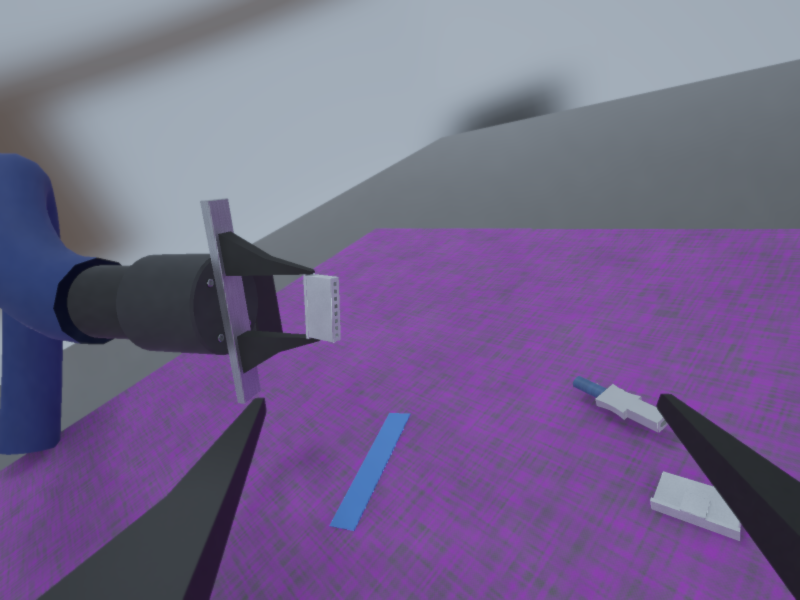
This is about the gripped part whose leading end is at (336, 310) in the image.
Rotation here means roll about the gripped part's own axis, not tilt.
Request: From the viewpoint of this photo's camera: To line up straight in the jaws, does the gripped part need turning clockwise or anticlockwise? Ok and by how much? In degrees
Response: 5.4 degrees anticlockwise
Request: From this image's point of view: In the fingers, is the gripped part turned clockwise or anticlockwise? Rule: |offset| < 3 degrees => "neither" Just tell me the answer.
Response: Clockwise
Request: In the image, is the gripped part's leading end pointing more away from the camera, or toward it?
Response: Toward
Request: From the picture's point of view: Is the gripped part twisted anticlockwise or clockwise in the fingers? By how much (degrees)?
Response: 5.4 degrees clockwise
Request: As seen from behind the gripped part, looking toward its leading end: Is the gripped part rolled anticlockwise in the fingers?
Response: Yes
